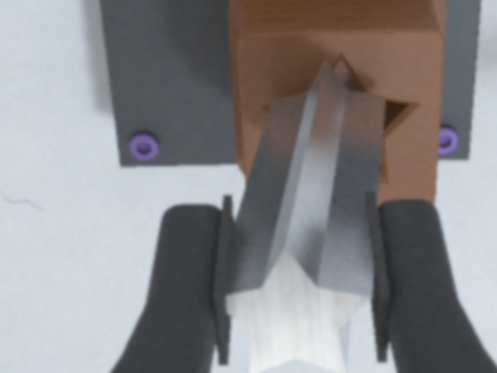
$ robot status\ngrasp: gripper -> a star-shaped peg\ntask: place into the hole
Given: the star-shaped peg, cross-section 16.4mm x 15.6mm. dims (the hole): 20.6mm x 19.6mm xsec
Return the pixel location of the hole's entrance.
(341, 128)
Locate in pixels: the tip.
(329, 115)
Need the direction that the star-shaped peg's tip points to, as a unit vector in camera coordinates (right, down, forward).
[0.11, -0.45, 0.88]
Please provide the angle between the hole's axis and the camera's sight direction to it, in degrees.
28°
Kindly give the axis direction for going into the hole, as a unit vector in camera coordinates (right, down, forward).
[0.00, -0.51, 0.86]
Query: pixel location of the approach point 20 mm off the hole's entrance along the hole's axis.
(348, 199)
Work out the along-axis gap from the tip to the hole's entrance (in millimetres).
1.9 mm
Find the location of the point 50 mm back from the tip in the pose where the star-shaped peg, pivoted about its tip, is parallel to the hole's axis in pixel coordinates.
(347, 337)
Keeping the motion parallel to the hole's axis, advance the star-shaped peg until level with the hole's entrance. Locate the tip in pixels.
(329, 109)
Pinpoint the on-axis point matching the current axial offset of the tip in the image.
(341, 134)
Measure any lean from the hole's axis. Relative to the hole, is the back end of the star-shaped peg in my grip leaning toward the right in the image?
No
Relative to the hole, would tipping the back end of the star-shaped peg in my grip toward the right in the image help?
Yes
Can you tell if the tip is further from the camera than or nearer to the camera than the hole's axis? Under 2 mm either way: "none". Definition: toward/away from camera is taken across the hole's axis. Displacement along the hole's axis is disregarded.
nearer
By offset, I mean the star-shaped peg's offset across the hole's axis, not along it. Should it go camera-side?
No.
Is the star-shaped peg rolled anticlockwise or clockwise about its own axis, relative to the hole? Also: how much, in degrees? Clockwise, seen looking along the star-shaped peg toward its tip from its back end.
anticlockwise, 4°
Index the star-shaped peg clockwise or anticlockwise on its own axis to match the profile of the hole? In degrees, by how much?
clockwise, 4°
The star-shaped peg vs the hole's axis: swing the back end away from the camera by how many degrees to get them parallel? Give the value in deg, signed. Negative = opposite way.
4
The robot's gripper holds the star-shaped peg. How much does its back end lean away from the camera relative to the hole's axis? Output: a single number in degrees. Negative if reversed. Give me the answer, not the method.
-4
